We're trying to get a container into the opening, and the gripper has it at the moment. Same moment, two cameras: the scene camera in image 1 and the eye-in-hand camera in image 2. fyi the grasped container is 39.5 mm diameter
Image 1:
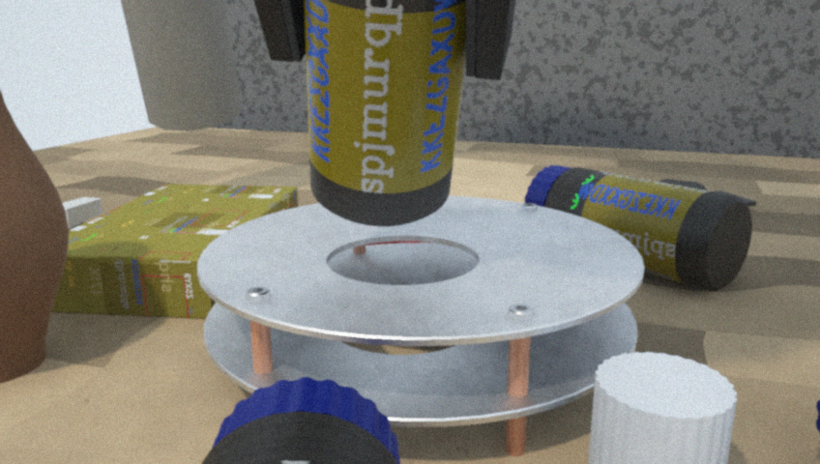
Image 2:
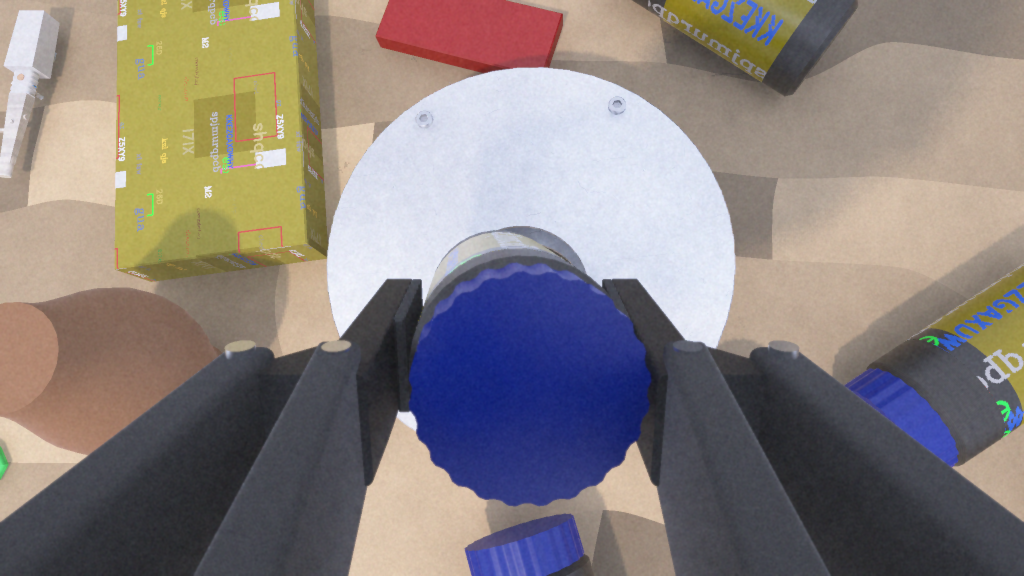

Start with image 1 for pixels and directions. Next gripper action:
Tilt the container's top 3° left and 21° away from the camera, pivoting on its leading end. Move the container 6 mm right and 4 mm away from the camera. Then push it straight in.
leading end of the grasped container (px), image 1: (380, 188)
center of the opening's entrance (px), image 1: (402, 257)
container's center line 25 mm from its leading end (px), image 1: (383, 109)
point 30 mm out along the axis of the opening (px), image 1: (401, 158)
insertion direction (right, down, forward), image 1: [0.01, 0.96, 0.29]
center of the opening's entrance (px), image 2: (519, 292)
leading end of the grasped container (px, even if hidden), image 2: (497, 297)
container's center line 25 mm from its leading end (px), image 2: (503, 312)
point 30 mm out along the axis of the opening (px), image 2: (512, 272)
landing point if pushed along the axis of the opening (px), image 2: (504, 309)
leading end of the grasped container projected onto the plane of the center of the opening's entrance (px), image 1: (381, 262)
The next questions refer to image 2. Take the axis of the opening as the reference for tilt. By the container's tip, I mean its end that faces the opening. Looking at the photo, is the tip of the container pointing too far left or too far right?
It's pointing too far left.
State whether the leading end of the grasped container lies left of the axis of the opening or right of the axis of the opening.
left
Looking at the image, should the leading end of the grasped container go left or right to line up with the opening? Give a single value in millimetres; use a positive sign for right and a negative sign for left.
5
